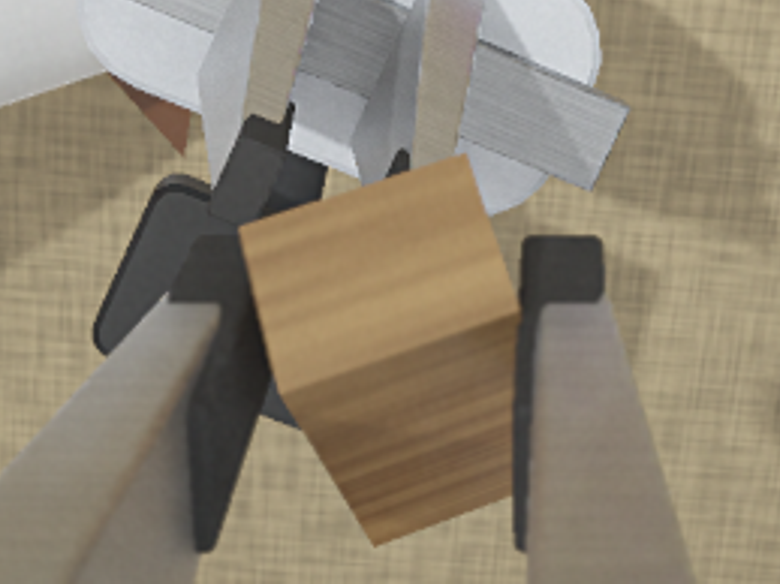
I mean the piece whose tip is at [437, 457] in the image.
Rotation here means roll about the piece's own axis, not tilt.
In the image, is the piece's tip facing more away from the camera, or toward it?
Away
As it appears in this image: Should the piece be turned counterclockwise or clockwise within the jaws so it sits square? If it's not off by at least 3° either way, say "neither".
Clockwise
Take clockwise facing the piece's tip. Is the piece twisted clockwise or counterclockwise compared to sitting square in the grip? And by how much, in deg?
Clockwise, 20°
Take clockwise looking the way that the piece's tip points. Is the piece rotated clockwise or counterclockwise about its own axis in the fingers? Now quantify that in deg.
Counterclockwise, 20°
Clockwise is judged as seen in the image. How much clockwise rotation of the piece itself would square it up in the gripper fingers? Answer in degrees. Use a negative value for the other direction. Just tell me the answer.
20
